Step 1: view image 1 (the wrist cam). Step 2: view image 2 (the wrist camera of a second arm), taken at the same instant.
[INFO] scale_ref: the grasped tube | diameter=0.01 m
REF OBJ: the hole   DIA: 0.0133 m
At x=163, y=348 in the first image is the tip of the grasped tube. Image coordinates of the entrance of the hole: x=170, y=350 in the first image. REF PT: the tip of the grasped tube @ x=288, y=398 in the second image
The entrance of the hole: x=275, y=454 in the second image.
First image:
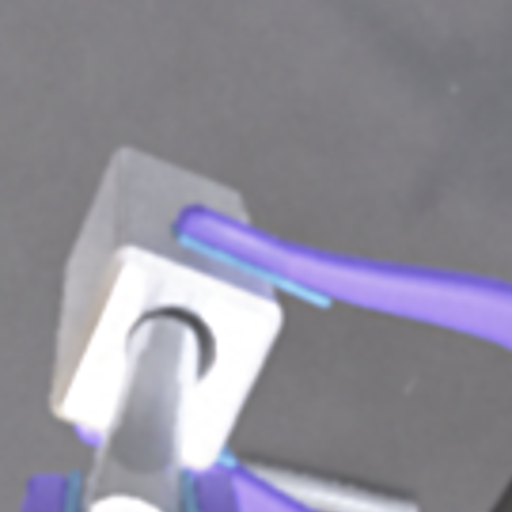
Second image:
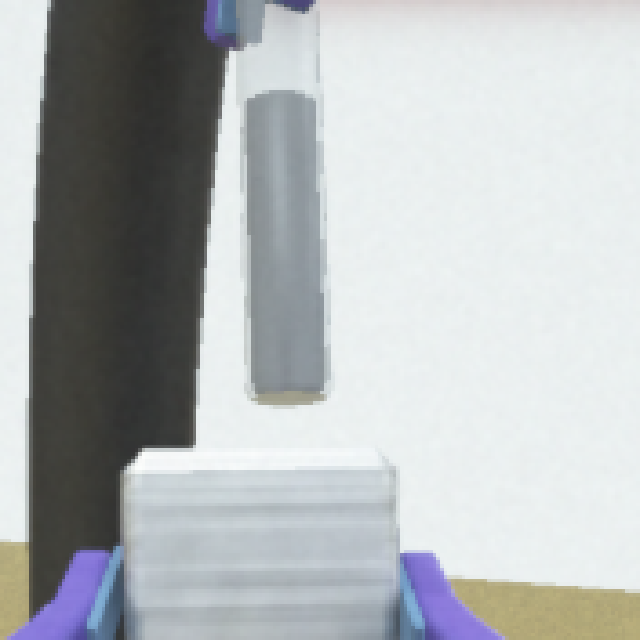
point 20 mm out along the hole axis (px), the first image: x=175, y=401
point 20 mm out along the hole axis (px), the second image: x=271, y=280
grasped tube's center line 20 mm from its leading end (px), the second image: x=284, y=233
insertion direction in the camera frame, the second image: [0.02, 1.00, 0.02]
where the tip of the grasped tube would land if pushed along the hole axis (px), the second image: x=290, y=454
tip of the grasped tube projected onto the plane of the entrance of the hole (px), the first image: x=162, y=334
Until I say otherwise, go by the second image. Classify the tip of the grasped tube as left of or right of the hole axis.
right
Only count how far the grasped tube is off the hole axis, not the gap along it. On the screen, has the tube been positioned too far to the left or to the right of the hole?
It has been positioned too far to the right.
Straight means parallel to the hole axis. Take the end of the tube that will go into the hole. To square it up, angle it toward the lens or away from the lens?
Away from the lens
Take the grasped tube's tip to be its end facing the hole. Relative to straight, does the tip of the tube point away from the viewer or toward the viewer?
toward
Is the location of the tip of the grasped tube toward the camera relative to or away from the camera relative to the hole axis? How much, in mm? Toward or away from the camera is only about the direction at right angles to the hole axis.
2.3 mm away
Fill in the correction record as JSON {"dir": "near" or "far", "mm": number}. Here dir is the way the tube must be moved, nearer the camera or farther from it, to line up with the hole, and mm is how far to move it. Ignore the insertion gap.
{"dir": "near", "mm": 2.3}
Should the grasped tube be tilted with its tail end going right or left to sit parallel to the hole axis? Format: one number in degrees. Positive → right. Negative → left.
0
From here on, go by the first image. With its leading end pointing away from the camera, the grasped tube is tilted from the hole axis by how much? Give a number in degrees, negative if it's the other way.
3
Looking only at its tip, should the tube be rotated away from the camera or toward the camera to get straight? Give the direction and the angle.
Toward the camera, 3°
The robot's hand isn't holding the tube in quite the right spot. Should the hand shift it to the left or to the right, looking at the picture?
It should shift it to the right.
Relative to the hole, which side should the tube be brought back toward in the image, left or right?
Right
